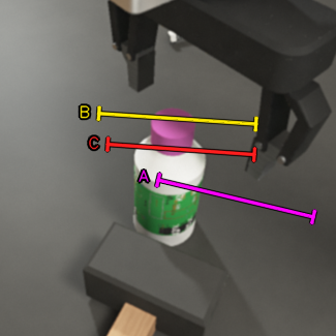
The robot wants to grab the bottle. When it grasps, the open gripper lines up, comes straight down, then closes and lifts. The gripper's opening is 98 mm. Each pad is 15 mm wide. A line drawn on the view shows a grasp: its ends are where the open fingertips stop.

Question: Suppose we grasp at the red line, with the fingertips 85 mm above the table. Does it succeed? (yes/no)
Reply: yes
